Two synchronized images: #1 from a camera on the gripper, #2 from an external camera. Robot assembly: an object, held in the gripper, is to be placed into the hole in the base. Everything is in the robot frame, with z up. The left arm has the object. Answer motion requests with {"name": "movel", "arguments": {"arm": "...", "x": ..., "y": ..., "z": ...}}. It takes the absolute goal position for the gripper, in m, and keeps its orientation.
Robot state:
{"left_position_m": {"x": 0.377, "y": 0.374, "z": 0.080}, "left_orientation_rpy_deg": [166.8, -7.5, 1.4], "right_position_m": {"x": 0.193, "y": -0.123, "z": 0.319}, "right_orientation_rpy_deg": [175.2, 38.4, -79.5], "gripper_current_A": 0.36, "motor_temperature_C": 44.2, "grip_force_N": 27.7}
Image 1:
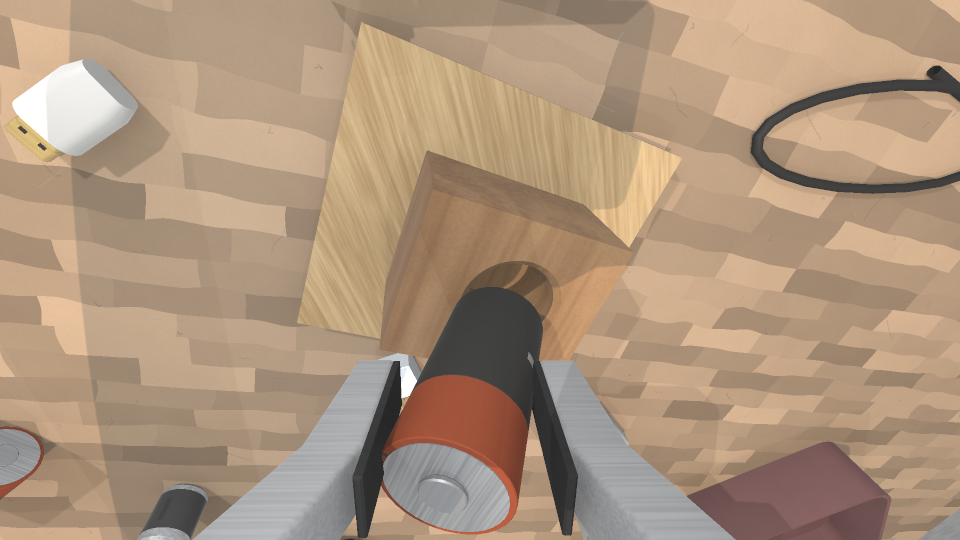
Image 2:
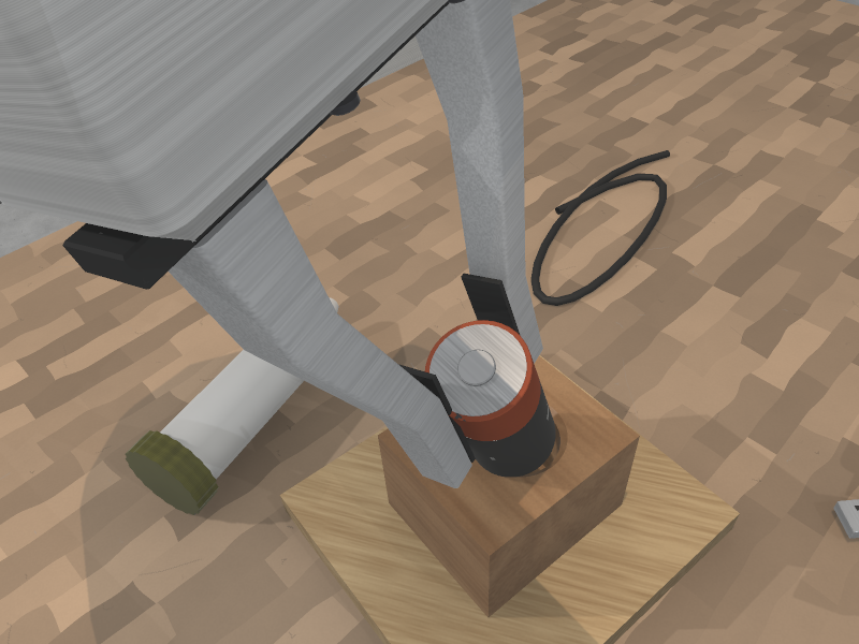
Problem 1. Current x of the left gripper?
0.377 m
